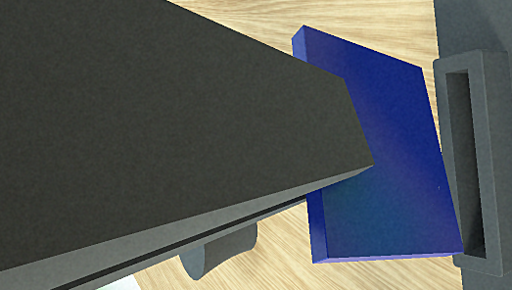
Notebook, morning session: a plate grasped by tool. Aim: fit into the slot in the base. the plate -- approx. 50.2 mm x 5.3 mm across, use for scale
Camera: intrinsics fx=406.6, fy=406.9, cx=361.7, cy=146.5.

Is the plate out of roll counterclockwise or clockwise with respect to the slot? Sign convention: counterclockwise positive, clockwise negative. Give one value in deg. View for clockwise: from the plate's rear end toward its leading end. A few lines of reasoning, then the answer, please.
Across its leading end, its midline runs from (415,72) to (455,254)
Matched to the slot, that would run from (440,60) to (427,254)
So it's rolled about 21° counterclockwise
So: 21
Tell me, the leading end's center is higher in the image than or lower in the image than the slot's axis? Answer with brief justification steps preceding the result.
Leading end at (433,155), slot at (465,165)
Gap along the axis ≈ 13.0 mm
Pushed straight in, it lands at (463,148)
Its miss has a component of 16.4 px up in the image
Scale that way ≈ 3.61 px/mm
Offset = 16.4 / 3.61 = 4.5 mm
So: Higher
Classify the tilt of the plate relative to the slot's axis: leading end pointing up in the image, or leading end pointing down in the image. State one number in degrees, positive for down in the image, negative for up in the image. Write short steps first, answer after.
Leading end at (433,155)
20 mm back along its center line: (374,144)
If it were straight, that would be at (377,167)
The difference has a component of 22.7 px up in the image
At about 4.41 px/mm, that's 22.7 / 4.41 = 5.1 mm
Its rear end leans asin(5.1 / 20) = 15° that way, so its leading end points down in the image
So: 15
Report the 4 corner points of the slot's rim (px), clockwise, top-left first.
(445,73), (467,68), (486,258), (463,254)
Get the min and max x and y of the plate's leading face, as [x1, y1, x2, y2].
[408, 67, 464, 256]
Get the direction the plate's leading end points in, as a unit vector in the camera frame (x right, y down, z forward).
[0.78, 0.13, 0.61]
